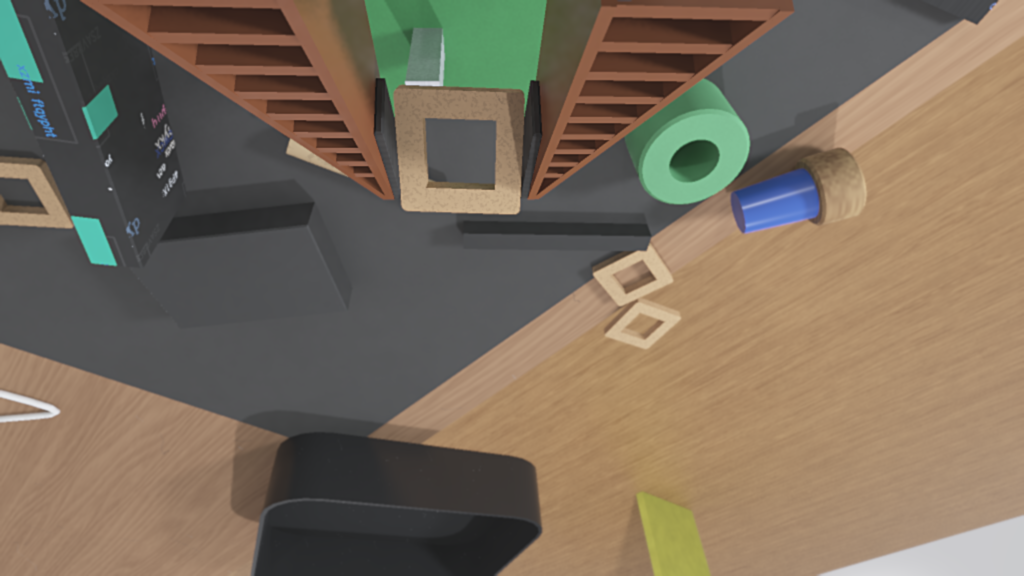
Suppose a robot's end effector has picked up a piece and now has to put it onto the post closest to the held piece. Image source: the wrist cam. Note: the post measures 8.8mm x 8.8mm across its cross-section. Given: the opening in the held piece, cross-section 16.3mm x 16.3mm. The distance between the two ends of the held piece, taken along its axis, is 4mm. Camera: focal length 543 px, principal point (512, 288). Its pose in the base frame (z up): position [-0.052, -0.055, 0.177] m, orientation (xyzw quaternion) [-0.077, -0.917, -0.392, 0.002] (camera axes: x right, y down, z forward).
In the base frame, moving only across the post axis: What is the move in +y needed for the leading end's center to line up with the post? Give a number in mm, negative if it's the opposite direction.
-2
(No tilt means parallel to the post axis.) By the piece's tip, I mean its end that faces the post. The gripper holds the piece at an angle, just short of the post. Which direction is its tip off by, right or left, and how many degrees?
Right, 5 degrees
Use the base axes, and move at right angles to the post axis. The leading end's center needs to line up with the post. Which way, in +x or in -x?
+x
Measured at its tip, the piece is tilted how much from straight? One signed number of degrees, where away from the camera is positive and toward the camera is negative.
+14°
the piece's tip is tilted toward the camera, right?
no
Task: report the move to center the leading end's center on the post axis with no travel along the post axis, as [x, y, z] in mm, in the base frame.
[9.8, -1.8, 0.0]
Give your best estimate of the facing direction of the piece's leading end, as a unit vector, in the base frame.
[-0.02, 0.25, -0.97]
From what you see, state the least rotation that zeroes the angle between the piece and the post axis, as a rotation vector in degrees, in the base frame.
[-14, -1, 0]
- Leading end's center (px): (461, 149)
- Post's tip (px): (423, 97)
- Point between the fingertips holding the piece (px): (461, 175)
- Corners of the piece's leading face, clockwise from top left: (396, 84), (524, 88), (519, 207), (404, 203)
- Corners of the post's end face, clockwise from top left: (405, 81), (439, 81), (441, 112), (408, 113)
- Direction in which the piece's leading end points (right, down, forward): [-0.01, -0.53, 0.85]
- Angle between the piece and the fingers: 47°
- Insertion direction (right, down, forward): [-0.06, -0.72, 0.69]
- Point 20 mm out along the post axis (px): (419, 137)
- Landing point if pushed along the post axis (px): (461, 97)
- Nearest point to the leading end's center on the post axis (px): (418, 149)
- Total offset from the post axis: 10 mm
